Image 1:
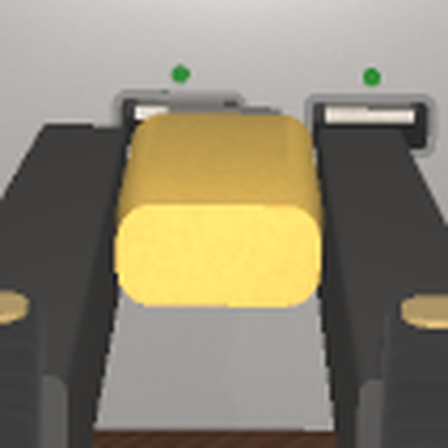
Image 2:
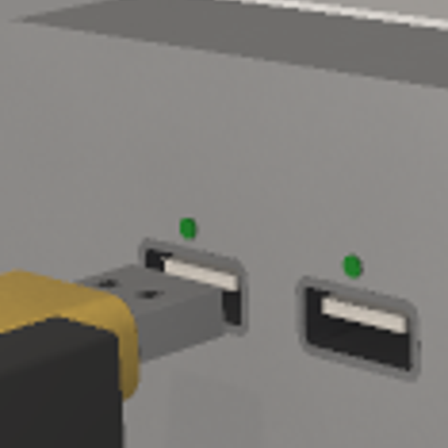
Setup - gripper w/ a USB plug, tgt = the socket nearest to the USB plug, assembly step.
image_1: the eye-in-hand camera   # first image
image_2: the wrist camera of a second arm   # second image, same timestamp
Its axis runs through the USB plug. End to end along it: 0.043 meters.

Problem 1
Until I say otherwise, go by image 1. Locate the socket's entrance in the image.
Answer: (179, 123)
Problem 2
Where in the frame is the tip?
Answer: (223, 127)
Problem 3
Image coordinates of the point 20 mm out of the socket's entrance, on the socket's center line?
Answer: (173, 173)
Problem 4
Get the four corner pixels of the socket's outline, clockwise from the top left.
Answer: (121, 98), (238, 100), (238, 147), (121, 145)
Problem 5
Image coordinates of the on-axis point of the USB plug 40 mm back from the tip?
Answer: (219, 246)
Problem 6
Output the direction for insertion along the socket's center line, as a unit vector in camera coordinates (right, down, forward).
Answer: [-0.03, -0.17, 0.98]
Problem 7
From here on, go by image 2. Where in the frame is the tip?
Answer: (178, 299)
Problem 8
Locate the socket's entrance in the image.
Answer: (193, 286)
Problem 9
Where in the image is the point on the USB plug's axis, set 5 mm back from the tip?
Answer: (135, 312)
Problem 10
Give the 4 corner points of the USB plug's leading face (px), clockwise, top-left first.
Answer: (132, 262), (223, 285), (226, 336), (135, 311)
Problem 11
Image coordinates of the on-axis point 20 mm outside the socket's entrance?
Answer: (21, 340)
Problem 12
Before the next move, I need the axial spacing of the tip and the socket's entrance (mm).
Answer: 6 mm
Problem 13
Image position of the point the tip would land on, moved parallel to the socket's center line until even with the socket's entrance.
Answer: (228, 283)
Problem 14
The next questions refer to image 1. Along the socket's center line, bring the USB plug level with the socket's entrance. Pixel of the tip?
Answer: (223, 113)
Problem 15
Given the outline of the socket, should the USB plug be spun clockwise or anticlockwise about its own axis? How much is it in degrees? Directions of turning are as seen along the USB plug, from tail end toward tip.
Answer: 0°
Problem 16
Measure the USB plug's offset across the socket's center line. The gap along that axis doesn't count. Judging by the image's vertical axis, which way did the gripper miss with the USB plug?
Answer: Up
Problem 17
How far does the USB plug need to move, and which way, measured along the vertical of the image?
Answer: 1 mm toward the bottom
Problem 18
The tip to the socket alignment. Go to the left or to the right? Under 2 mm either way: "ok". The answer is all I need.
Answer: Left
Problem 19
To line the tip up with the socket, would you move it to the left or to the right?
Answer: Left
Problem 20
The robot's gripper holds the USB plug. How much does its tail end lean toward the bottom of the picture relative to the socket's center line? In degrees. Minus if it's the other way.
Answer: 0
